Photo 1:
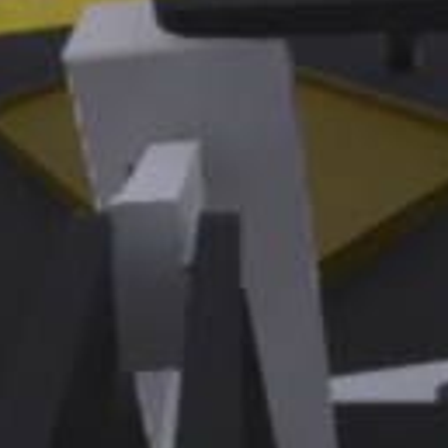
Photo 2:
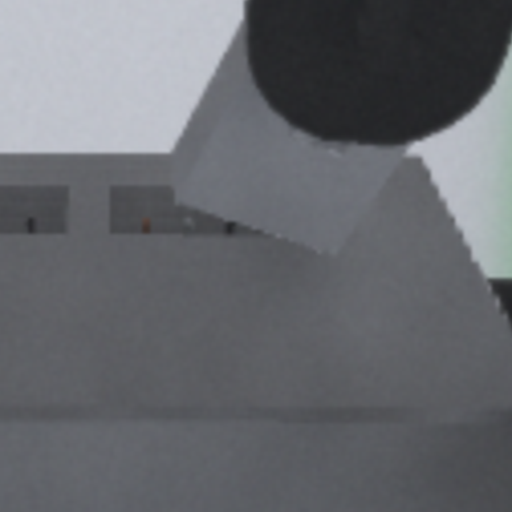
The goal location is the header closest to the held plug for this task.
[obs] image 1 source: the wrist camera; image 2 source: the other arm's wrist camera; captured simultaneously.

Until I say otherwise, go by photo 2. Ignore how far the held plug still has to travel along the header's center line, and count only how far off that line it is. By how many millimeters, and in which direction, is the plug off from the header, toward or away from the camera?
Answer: 3.4 mm toward the camera

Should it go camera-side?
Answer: No.

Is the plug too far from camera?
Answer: No

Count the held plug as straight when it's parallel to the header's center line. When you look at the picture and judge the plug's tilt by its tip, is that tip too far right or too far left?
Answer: The tip is too far left.

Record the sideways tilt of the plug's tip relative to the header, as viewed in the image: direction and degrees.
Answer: Left, 21°

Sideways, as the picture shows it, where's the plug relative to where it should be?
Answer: Too far right

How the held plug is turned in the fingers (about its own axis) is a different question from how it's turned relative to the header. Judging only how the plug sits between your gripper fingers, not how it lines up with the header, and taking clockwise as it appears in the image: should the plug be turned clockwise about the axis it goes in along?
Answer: Yes

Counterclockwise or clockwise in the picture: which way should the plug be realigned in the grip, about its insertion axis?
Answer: clockwise

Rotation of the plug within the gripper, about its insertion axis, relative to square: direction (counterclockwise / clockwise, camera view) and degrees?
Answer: counterclockwise, 5°
